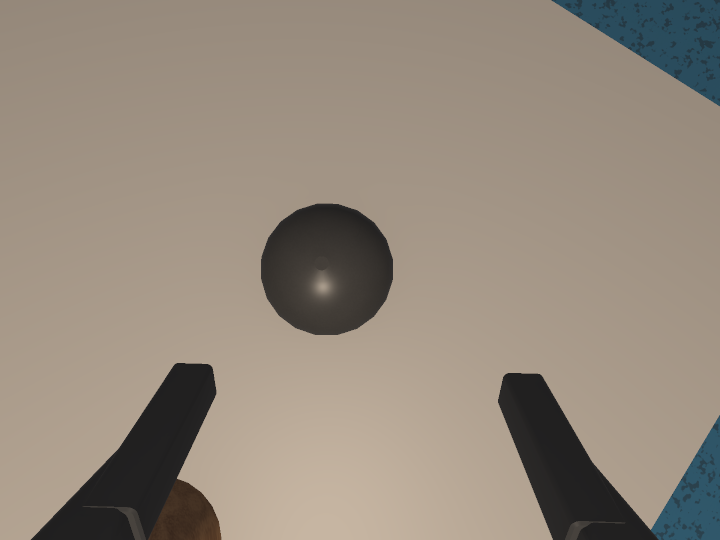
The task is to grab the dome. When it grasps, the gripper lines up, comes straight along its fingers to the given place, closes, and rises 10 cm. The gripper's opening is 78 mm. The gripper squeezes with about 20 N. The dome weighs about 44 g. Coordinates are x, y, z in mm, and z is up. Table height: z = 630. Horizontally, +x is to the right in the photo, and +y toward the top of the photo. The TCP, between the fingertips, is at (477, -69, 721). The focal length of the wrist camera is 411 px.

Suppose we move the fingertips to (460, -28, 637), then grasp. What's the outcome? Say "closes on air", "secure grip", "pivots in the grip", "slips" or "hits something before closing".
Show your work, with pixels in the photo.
Open fingertips: (243, 260) and (403, 265)
Their height above the table: 7 mm
Way in: clear.
The fingers overlap it by 28 mm from their tips.
Width at the pads: 64 mm
Once gripped, the pads press on it about 15° from head-on.
Weight: about 44 g
Center of mass: (325, 267)
The pads can hold that.
Answer: secure grip

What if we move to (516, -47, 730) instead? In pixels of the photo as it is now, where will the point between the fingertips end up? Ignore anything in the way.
(510, 302)

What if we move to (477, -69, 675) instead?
(358, 360)

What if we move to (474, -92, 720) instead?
(348, 467)
